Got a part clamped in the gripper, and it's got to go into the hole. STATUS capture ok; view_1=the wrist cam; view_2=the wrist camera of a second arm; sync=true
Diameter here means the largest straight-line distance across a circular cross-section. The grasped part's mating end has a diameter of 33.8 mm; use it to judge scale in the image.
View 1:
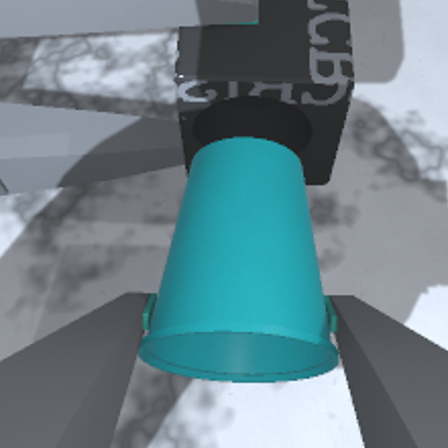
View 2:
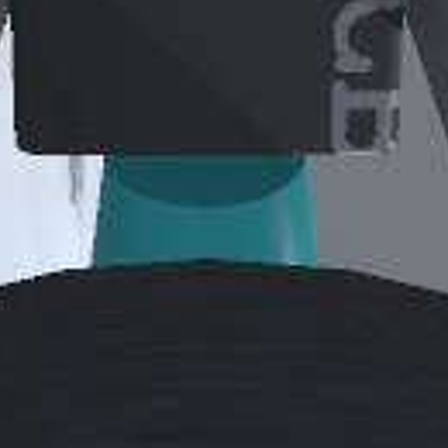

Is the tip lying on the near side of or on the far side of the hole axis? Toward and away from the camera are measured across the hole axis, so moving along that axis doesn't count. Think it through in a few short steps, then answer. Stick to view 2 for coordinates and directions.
View 2: tip at (205, 148), hole at (224, 84)
View 1: tip at (246, 169), hole at (252, 133)
Let g be the gap along the axis, d the offset away from view 2's camera, and s the offset to the right in view 2
s ≈ -3.2 mm
In view 2 it looks 10.4 mm out along the axis: 0.89 g - 0.46 d = 10.4
In view 1 it looks -1.5 mm across the axis (right is positive): 1.0 d = -1.5
Solving: g = 10.9 mm, d = -1.5 mm
Final answer: Near side
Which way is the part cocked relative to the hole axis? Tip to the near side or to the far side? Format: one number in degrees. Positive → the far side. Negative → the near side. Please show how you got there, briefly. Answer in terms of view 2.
Tip at (205, 148)
10 mm back along its center line: (205, 203)
If it were straight, that would be at (205, 203)
The difference has a component of 0.5 px to the near side
At about 3.51 px/mm, that's 0.5 / 3.51 = 0.1 mm
Its tail end leans asin(0.1 / 10) = 1° that way, so its tip points to the far side
Final answer: +1
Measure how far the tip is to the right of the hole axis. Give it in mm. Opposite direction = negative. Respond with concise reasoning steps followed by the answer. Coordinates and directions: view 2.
Tip at (205, 148), hole at (224, 84)
Gap along the axis ≈ 10.9 mm
Pushed straight in, it lands at (205, 88)
Its miss has a component of 19.1 px left
Scale that way ≈ 5.98 px/mm
Offset = 19.1 / 5.98 = 3.2 mm
Final answer: -3.2
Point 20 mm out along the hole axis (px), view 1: (251, 189)
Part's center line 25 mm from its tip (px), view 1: (243, 243)
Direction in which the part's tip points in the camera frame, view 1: [0.04, -0.88, 0.48]
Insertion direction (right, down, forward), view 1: [0.02, -0.88, 0.48]
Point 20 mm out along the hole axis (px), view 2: (224, 193)
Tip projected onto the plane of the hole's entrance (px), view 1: (247, 139)
